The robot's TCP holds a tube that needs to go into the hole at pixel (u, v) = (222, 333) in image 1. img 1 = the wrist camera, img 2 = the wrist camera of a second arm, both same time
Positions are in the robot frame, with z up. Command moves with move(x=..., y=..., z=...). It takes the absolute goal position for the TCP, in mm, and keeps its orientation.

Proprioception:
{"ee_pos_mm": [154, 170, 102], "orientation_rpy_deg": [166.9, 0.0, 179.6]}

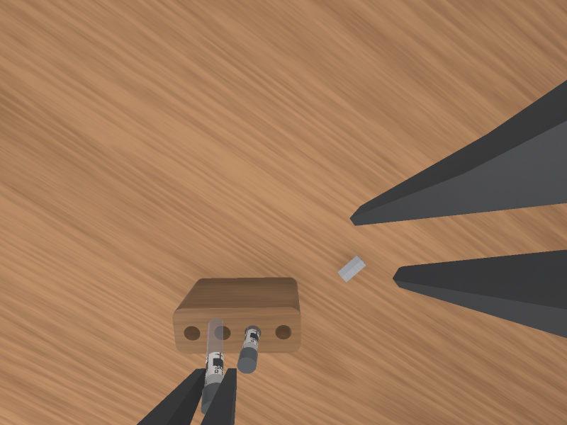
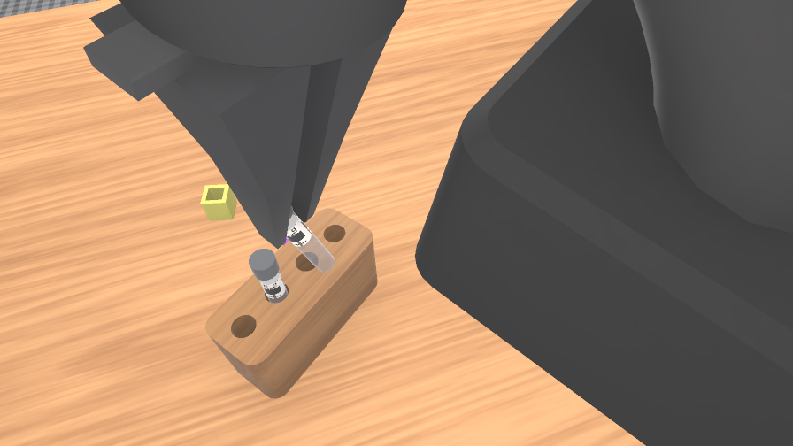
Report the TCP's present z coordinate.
102
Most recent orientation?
[166.9, 0.0, 179.6]
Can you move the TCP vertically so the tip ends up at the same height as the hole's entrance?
move(x=154, y=170, z=94)
